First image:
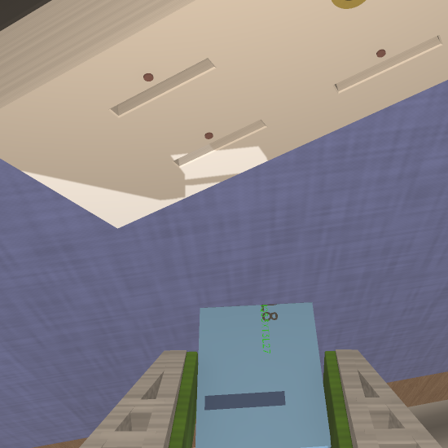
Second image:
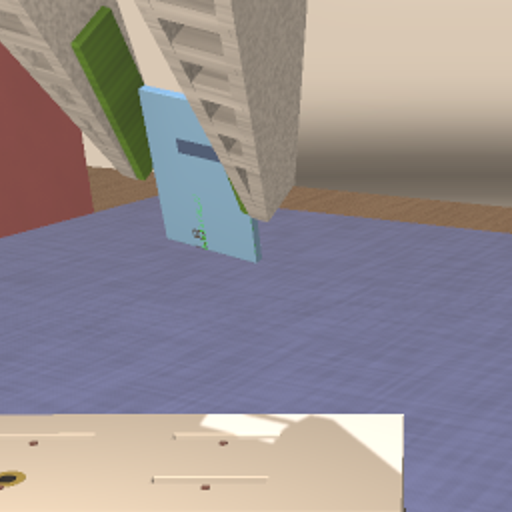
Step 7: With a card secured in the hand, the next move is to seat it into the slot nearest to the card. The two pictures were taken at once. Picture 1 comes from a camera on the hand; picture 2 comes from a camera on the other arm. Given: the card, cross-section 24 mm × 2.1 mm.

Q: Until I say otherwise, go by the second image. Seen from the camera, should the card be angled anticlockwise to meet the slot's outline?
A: Yes

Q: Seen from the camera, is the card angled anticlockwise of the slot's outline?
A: No

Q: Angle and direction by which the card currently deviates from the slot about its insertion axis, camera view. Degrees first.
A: 29° clockwise

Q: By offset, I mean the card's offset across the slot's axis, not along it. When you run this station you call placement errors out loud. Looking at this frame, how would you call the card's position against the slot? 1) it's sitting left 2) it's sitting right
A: 2

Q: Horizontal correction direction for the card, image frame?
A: left

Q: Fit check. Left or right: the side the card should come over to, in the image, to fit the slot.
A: Left

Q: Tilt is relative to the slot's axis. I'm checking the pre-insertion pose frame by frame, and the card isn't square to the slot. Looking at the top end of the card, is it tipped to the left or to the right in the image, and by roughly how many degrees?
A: To the left, about 3°

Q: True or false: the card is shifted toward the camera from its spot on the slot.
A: False

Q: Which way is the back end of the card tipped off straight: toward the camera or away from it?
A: The back end is tipped toward the camera.

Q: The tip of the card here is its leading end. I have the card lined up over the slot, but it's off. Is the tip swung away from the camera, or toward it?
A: Away from the camera.
